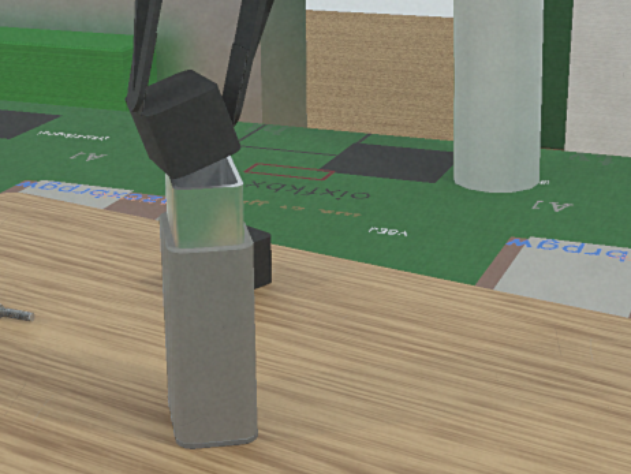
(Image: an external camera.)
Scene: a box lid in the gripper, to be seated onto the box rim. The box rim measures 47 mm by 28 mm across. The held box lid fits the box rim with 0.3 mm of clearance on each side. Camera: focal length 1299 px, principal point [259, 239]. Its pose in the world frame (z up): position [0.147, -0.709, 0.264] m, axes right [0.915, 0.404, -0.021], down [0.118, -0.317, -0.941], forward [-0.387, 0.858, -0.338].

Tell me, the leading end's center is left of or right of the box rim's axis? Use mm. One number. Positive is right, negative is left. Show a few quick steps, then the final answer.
Leading end at [193, 152], box rim at [202, 171]
Gap along the axis ≈ 6.1 mm
Pushed straight on, it lands at [194, 167]
Its miss has a component of 7.9 px left
Scale that way ≈ 2.44 px/mm
Offset = 7.9 / 2.44 = 3.2 mm
Answer: -3.2
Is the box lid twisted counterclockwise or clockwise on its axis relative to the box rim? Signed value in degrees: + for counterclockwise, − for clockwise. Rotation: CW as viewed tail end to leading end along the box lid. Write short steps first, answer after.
Across its leading end, its midline runs from [159, 168] to [227, 137]
Matched to the box rim, that would run from [158, 166] to [229, 138]
So it's rolled about 9° counterclockwise
Answer: +9
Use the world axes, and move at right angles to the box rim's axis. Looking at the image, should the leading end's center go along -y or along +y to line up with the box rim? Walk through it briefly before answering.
Move right ≈ 3.2 mm, along [0.89, 0.45, 0.00]
Move farther from the camera ≈ -6.7 mm, along [-0.45, 0.89, 0.00]
y: 3.2 × 0.45 + -6.7 × 0.89 = -4.5 mm
Answer: -y
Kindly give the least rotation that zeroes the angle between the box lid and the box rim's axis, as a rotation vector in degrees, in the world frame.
[-10, 16, 0]
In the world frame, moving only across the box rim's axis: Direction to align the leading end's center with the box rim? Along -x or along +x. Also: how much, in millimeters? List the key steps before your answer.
Move right ≈ 3.2 mm, along [0.89, 0.45, 0.00]
Move farther from the camera ≈ -6.7 mm, along [-0.45, 0.89, 0.00]
x: 3.2 × 0.89 + -6.7 × -0.45 = 5.9 mm
Answer: +x, 5.9 mm
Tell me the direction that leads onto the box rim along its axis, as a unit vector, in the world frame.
[0.00, 0.00, -1.00]
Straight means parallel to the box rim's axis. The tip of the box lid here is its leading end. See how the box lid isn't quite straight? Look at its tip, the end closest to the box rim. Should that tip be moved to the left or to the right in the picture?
Left
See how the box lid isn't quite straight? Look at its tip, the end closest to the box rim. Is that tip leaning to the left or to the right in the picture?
Right
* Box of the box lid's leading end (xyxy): [146, 126, 245, 181]
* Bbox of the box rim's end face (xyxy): [163, 153, 244, 190]
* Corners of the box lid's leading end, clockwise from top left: [146, 156], [212, 126], [245, 149], [173, 181]
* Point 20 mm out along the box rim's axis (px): [200, 123]
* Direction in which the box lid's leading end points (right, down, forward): [0.34, 0.87, 0.35]
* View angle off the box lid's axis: 74°
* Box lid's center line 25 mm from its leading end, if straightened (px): [191, 93]
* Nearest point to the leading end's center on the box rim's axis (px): [201, 157]
